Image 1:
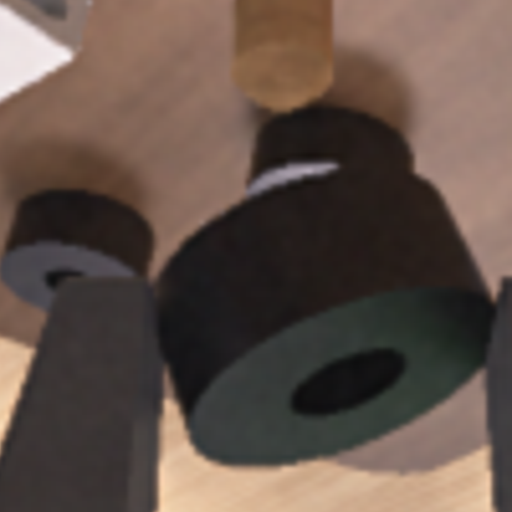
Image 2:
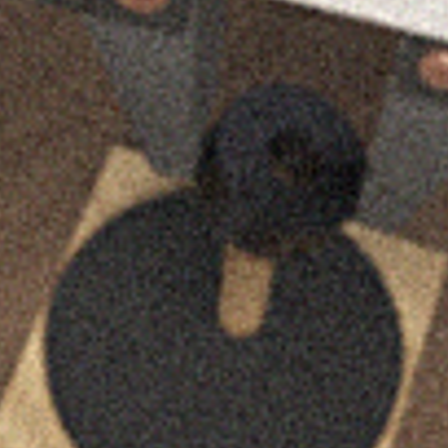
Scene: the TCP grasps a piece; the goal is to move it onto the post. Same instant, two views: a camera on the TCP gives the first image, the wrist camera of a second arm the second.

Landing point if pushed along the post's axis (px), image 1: (300, 136)
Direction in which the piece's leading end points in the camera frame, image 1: [-0.33, -0.73, 0.59]

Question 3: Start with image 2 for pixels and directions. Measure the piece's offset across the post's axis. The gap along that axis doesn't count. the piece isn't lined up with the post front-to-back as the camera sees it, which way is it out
forward, toward the camera
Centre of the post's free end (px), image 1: (282, 93)
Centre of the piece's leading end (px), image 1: (299, 262)
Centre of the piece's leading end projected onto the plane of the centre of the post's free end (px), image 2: (259, 225)
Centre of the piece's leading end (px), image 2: (265, 187)
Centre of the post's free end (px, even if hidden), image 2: (259, 191)
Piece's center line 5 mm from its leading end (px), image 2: (280, 172)
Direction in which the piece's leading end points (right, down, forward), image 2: [-0.40, 0.33, 0.86]
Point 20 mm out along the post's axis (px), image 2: (271, 115)
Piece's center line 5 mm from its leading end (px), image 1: (324, 322)
